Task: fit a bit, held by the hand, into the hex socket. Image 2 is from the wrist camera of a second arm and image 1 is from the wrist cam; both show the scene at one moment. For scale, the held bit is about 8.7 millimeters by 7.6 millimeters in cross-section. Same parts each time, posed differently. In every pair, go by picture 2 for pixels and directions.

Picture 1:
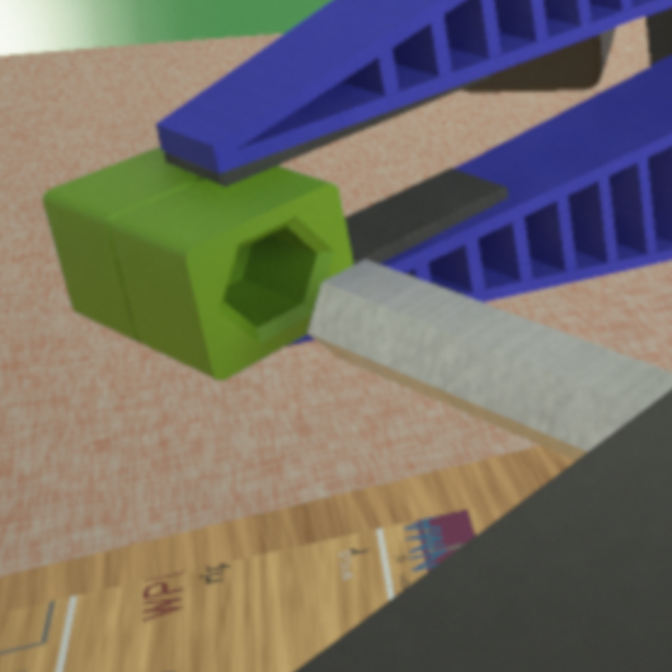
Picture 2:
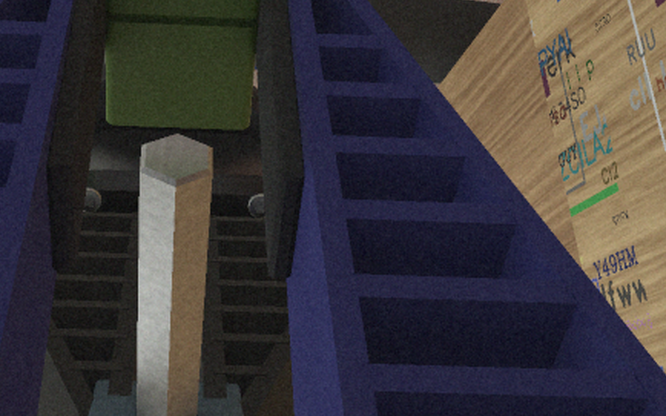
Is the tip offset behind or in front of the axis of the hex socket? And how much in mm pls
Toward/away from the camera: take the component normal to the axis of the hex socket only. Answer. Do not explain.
0 mm
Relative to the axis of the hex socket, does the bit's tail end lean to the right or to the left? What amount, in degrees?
0 degrees
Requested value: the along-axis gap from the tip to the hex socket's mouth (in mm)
10 mm

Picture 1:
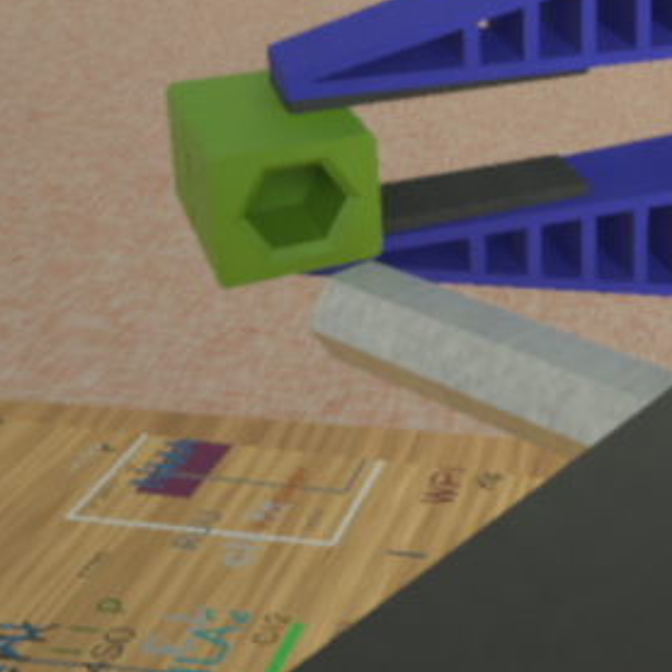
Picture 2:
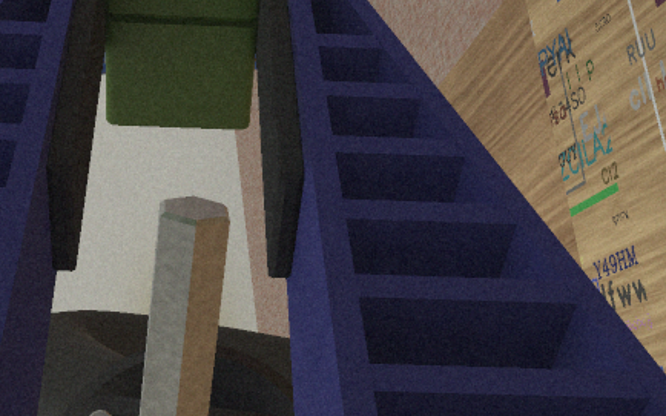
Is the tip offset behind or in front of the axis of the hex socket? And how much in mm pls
0 mm
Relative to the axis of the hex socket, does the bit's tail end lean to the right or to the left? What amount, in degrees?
left, 3 degrees
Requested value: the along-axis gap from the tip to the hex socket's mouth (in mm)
17 mm

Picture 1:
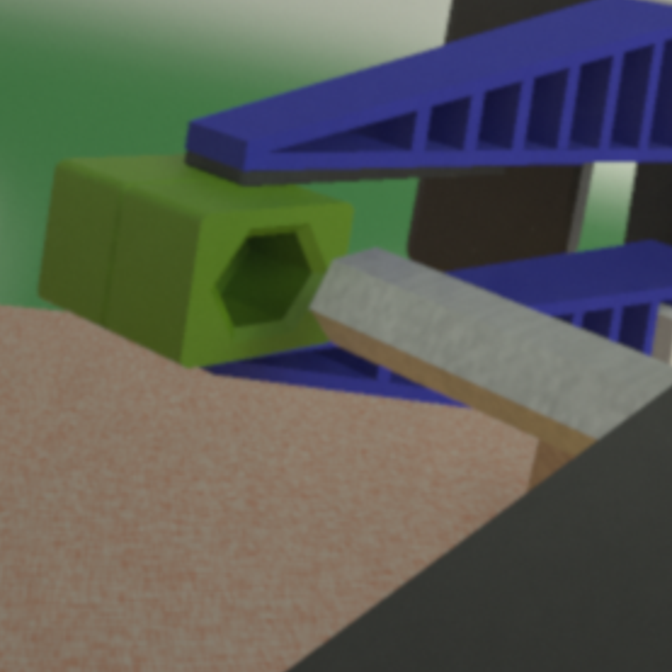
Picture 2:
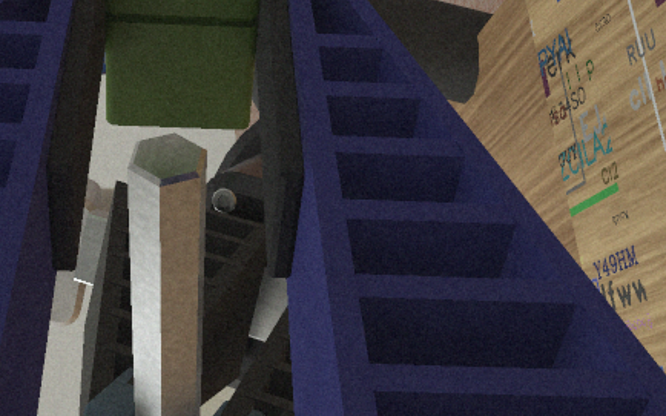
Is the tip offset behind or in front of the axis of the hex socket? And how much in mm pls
in front, 2 mm
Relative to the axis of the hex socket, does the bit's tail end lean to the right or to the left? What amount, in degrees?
right, 2 degrees
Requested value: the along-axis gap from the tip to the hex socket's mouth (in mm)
8 mm

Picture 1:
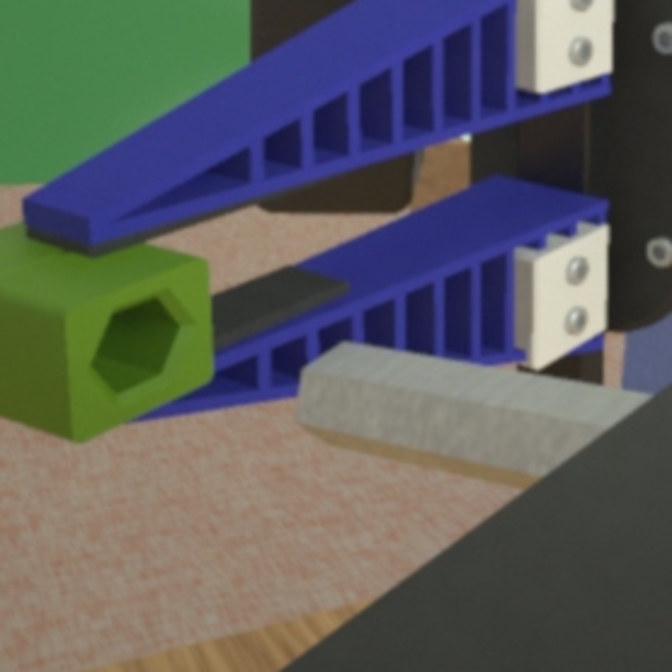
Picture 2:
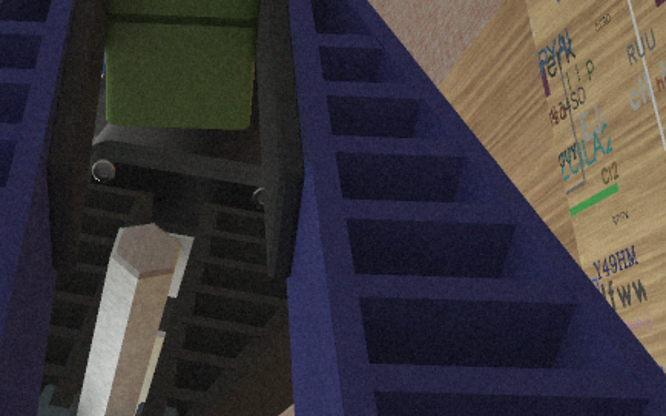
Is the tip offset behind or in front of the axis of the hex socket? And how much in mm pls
behind, 3 mm
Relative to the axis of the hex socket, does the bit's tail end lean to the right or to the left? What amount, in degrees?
left, 8 degrees
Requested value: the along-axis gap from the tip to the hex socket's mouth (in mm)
26 mm
